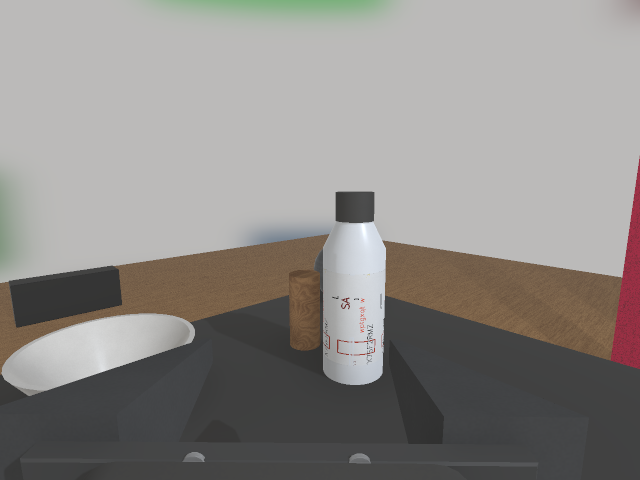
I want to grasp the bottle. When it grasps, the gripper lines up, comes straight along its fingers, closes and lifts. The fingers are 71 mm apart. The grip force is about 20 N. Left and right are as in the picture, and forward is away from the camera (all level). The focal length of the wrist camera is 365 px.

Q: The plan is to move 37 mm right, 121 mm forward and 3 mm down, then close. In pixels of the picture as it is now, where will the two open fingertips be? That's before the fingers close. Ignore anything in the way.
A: (310, 276) and (408, 276)

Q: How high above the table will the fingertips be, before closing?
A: 76 mm

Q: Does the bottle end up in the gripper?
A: Yes

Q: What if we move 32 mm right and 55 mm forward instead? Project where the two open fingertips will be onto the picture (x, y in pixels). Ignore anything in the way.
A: (299, 303) and (428, 303)
